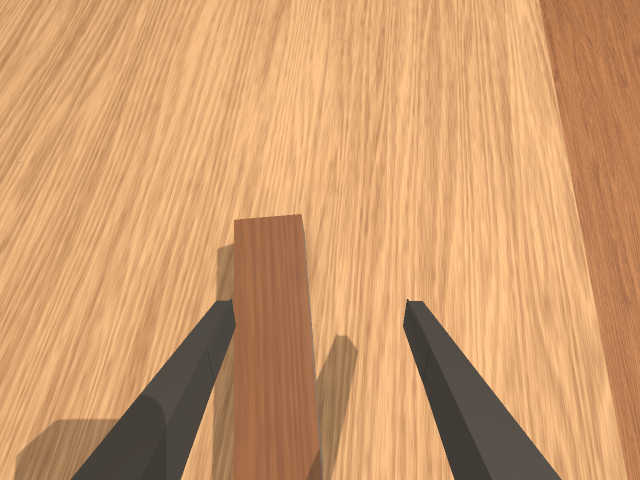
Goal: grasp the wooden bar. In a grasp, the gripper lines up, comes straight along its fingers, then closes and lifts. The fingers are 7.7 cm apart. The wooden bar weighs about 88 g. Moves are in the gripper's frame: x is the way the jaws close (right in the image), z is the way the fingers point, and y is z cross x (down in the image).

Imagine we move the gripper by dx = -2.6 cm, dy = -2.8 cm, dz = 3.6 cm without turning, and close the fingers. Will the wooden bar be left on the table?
Yes

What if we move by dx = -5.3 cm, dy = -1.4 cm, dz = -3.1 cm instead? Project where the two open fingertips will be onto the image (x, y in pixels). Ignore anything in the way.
(51, 338) and (276, 338)
